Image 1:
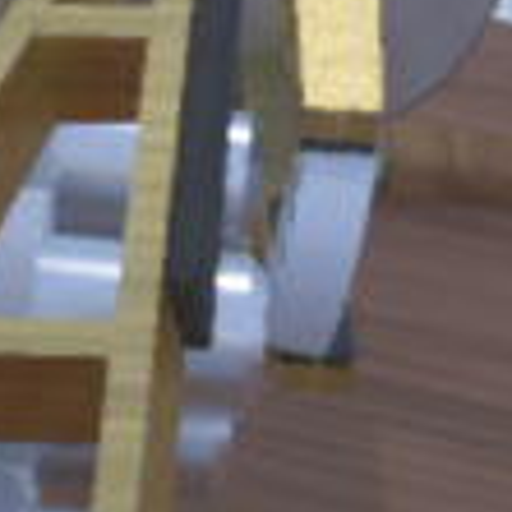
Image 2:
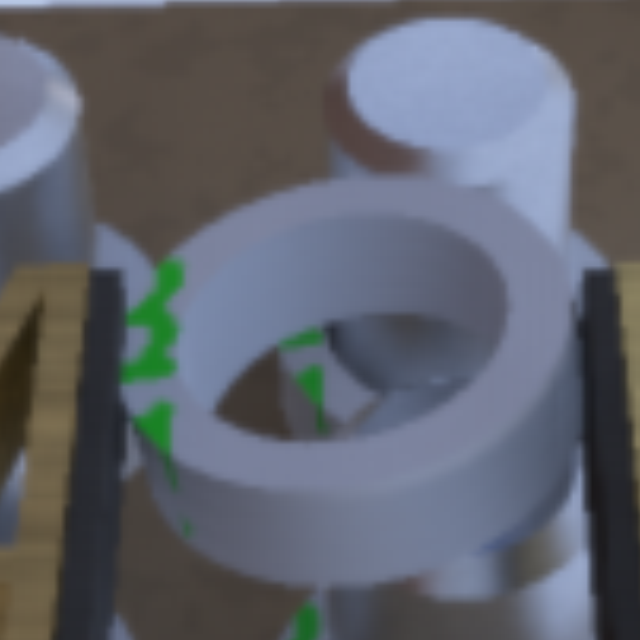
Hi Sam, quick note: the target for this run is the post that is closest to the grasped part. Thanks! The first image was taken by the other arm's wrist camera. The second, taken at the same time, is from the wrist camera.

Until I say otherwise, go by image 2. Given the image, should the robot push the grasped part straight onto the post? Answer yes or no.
No. Tilt the grasped part's tail end 8 degrees right and 4 degrees toward the camera, pivoting on its leading end. Move the grasped part 5.1 mm right. Then guide it straight on.
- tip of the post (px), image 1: (256, 187)
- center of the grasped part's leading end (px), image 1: (281, 233)
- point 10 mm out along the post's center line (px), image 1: (351, 196)
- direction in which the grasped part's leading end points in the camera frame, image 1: [-0.96, -0.26, -0.11]
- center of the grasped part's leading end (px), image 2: (364, 423)
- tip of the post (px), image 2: (462, 463)
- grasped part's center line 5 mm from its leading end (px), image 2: (348, 353)
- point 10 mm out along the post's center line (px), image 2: (461, 332)
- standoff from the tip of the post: 3.2 mm
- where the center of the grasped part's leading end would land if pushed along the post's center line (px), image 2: (366, 462)
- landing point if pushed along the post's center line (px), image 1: (251, 230)

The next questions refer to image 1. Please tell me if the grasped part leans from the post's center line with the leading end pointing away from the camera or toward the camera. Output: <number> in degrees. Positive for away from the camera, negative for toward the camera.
0

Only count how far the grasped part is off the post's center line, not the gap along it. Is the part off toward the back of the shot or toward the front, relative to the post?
Toward the back

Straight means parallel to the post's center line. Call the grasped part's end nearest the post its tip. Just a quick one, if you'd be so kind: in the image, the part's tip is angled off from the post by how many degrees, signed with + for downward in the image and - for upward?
-9°

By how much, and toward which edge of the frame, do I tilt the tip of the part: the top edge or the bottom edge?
9° toward the bottom edge
